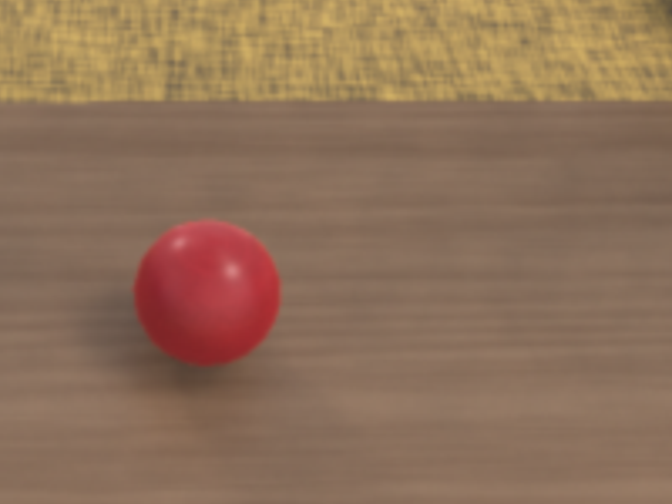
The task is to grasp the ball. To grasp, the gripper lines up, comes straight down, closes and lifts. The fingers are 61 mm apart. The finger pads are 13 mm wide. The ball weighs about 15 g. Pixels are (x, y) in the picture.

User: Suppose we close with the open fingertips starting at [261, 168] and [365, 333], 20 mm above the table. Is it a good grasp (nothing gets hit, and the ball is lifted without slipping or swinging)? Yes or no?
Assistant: No
